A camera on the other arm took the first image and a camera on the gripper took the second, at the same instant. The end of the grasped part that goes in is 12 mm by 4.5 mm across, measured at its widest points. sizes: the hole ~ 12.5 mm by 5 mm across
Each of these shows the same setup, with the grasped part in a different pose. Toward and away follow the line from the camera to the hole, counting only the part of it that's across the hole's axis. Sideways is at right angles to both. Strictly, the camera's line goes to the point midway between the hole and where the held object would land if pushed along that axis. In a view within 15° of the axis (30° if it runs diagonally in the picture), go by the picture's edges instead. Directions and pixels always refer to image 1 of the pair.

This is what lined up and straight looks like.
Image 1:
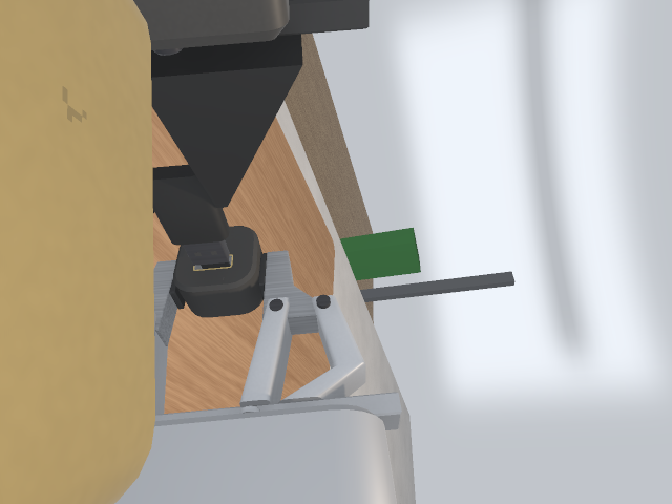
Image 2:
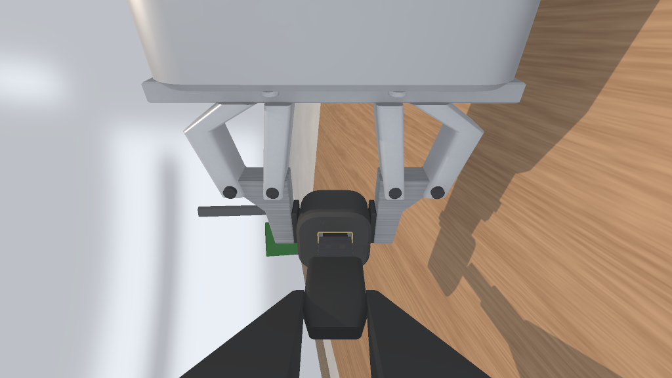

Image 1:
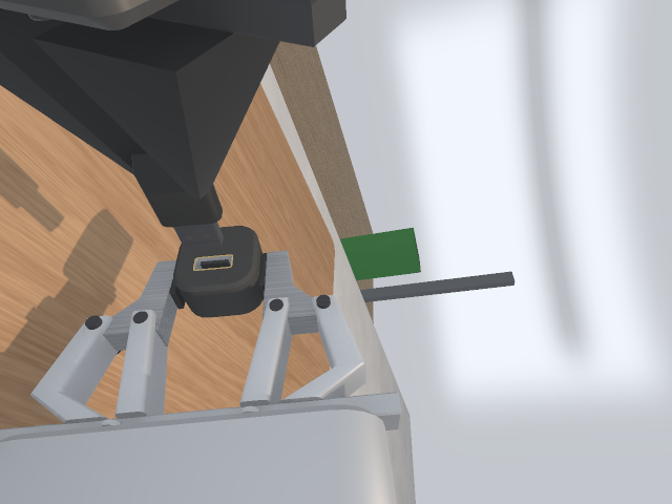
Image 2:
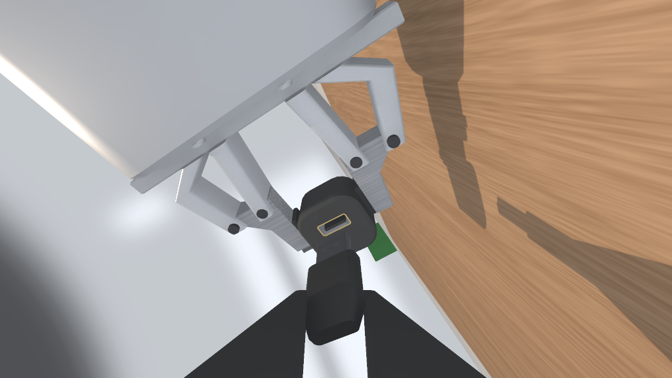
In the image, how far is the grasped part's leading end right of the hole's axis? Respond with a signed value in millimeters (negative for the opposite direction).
0.0
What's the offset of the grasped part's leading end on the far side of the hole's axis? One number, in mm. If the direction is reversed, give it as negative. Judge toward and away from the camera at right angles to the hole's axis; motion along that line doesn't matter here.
-0.1
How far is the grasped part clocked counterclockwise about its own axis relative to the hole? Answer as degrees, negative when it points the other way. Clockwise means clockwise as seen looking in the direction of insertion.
0
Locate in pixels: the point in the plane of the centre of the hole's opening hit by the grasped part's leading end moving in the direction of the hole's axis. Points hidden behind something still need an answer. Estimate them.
(213, 262)
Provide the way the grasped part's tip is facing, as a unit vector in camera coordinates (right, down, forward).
[0.05, 0.64, 0.77]

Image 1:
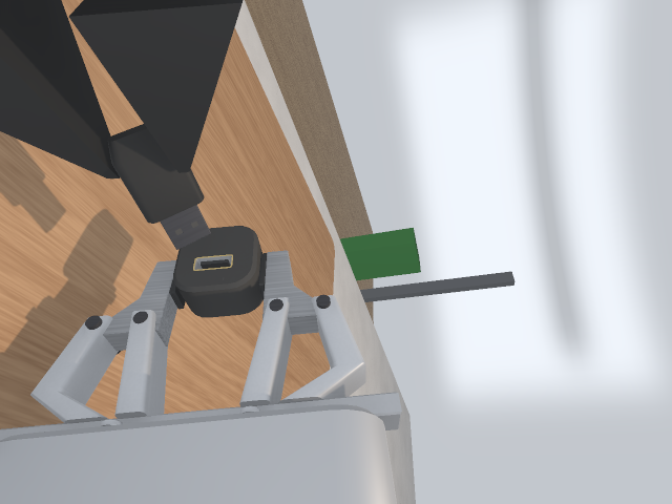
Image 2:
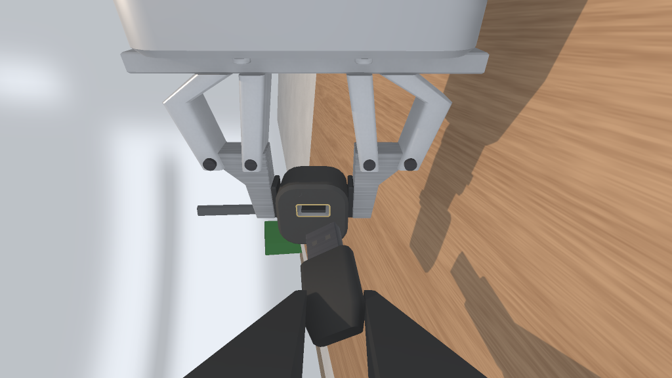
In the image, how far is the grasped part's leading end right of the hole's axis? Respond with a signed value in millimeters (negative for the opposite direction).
-2.8
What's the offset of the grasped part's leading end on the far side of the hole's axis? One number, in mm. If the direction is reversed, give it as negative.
3.5
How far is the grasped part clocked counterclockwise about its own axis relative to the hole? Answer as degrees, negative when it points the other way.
29
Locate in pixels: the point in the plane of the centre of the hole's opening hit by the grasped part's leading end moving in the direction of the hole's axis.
(202, 259)
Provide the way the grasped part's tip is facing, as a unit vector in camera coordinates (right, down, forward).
[0.20, 0.76, 0.62]

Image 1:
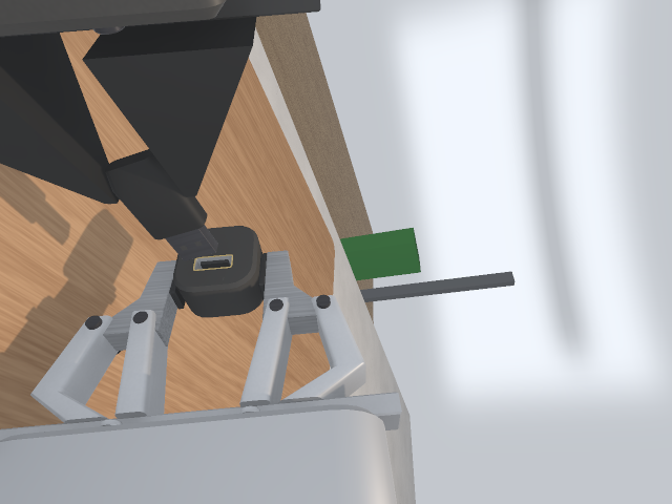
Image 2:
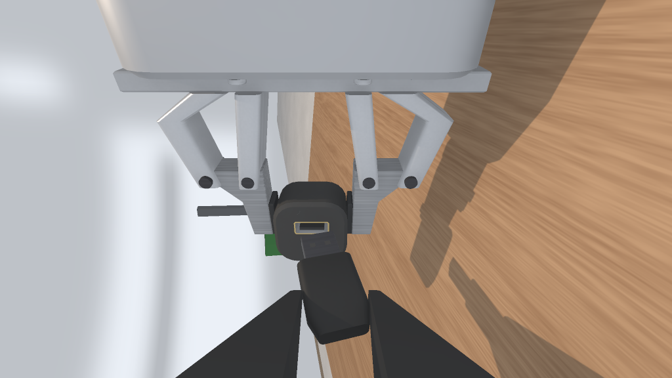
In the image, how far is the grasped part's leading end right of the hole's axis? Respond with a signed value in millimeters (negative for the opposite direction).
-2.1
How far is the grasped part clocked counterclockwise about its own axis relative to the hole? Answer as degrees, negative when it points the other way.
0
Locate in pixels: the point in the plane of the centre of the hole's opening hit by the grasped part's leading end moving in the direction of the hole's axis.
(206, 262)
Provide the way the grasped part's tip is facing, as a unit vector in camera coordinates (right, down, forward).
[0.29, 0.67, 0.69]

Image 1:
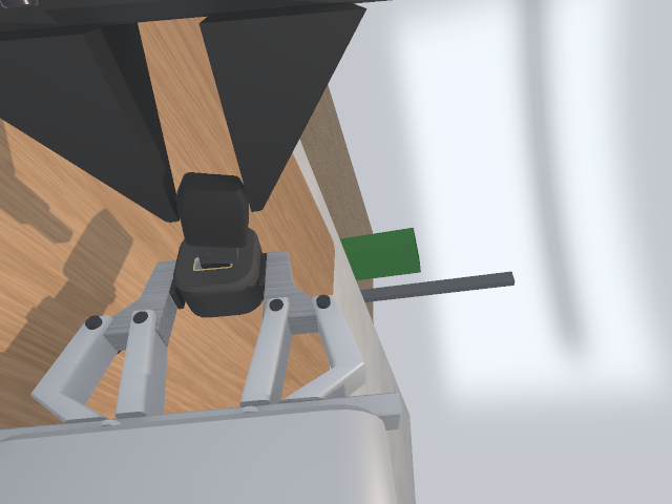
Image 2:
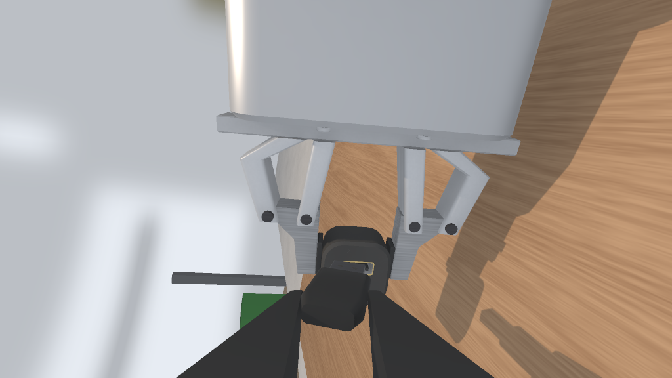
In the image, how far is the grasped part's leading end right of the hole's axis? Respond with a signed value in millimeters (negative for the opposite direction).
2.4
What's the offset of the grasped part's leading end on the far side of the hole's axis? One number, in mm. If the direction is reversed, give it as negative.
-4.8
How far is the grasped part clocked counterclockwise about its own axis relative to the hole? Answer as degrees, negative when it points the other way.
0
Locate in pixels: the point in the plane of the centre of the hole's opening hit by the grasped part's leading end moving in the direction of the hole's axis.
(224, 269)
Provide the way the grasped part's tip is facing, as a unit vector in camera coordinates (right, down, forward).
[-0.20, 0.51, 0.84]
